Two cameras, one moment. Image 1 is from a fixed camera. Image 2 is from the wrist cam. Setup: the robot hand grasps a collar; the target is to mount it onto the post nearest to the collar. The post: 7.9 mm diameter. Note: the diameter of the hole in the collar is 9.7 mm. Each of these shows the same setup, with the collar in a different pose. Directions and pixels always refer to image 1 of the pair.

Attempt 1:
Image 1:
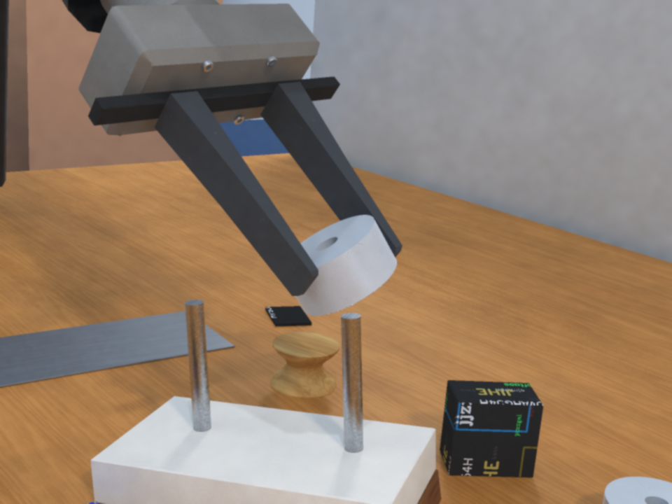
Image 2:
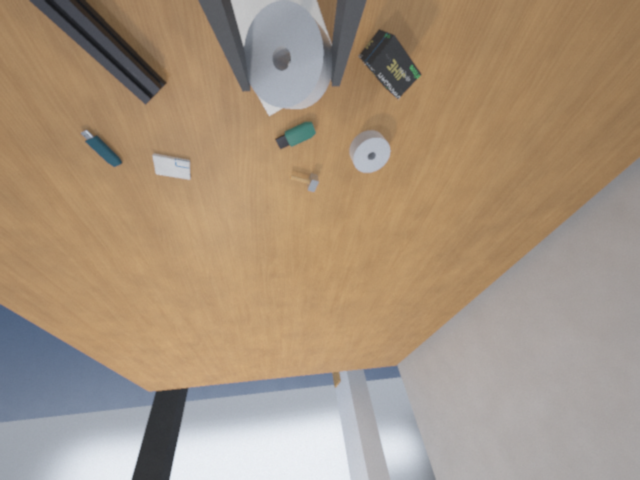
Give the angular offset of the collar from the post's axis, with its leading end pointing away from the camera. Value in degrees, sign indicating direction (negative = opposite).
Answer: 6
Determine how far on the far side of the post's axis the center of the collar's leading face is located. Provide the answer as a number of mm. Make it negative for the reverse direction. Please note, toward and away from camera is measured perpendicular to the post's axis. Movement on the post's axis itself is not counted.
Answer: 0.0
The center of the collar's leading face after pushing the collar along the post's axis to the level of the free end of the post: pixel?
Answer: (350, 315)
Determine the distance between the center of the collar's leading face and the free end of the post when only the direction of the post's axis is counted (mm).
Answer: 12.7 mm

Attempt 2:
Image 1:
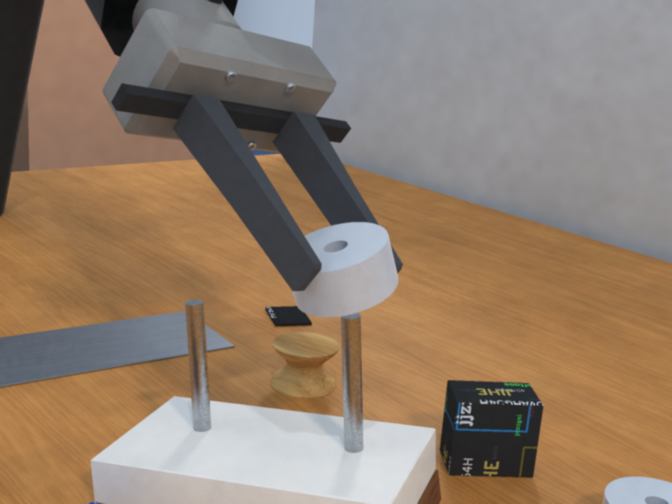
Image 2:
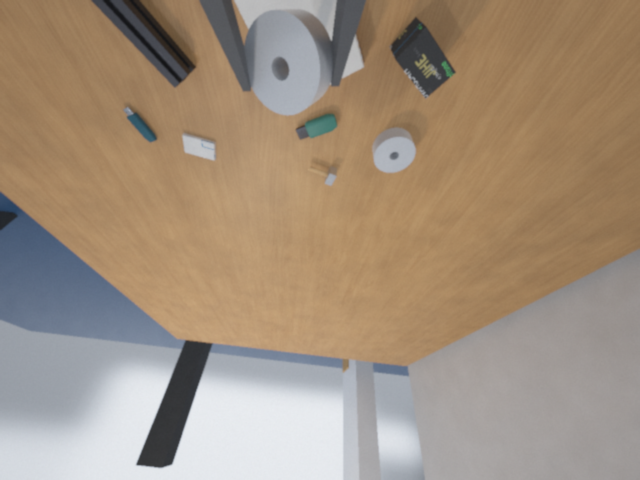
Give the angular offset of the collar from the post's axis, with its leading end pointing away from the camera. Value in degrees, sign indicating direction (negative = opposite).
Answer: 11
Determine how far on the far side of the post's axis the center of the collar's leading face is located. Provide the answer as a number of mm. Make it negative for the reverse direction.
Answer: 0.4
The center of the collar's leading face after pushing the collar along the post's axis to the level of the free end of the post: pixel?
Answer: (347, 315)
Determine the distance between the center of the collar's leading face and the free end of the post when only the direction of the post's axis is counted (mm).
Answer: 10.6 mm

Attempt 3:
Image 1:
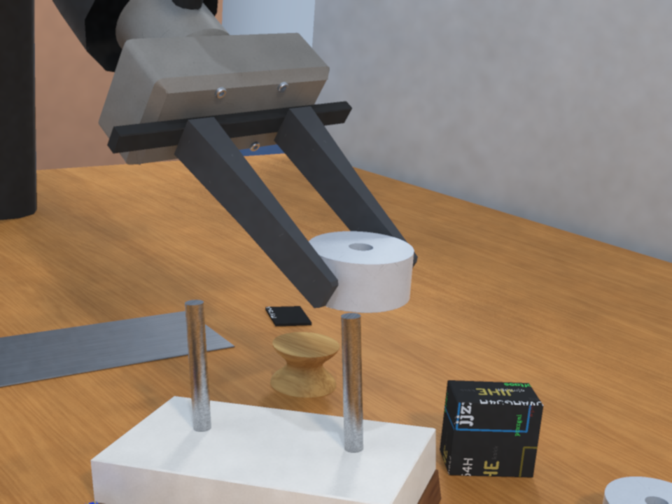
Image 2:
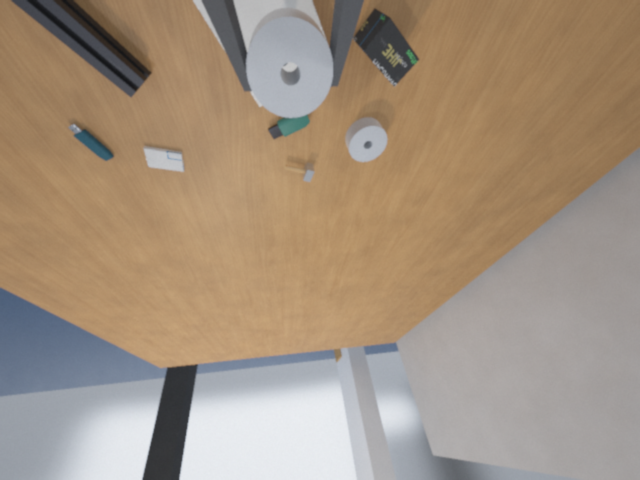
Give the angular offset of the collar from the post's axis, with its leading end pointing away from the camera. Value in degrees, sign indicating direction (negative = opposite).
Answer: 4
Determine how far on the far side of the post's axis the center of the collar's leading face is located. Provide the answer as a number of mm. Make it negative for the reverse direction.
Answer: 2.7
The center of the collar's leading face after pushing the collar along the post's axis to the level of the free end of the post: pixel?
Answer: (358, 313)
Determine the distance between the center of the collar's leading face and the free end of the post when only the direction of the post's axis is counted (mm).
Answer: 8.4 mm

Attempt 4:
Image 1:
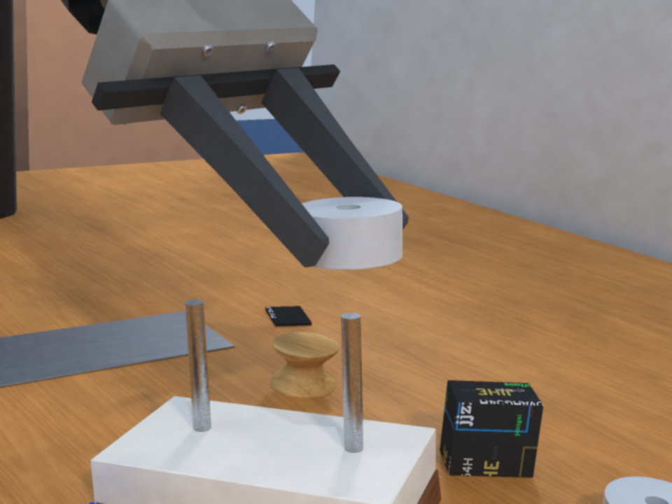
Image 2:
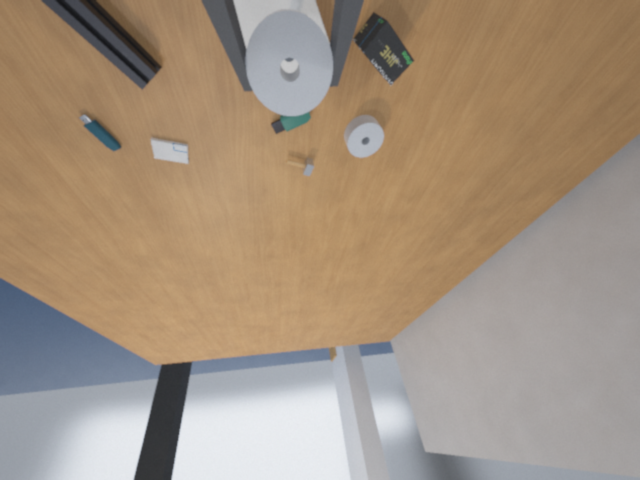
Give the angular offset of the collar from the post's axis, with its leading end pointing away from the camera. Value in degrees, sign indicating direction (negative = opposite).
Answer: 0
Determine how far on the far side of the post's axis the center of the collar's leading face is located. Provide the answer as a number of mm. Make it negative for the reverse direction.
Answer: 0.0
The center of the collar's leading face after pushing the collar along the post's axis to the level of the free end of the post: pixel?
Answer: (350, 315)
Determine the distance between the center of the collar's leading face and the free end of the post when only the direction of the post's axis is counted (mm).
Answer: 24.5 mm

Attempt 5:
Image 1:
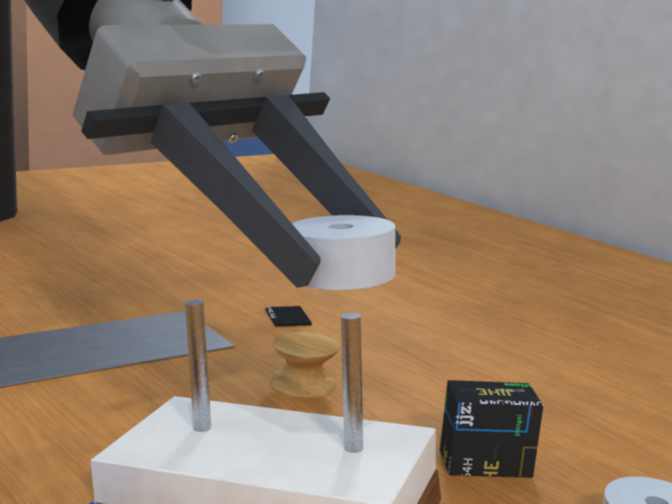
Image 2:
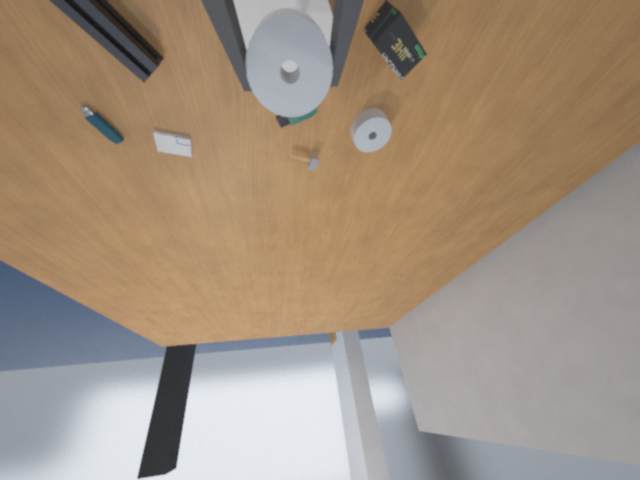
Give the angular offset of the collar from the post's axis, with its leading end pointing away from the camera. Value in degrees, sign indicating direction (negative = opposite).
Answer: 0
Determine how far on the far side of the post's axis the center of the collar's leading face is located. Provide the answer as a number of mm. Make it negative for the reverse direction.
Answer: -3.1
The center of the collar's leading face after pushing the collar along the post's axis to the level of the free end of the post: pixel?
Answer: (343, 318)
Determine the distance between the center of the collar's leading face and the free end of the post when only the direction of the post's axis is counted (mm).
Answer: 17.6 mm
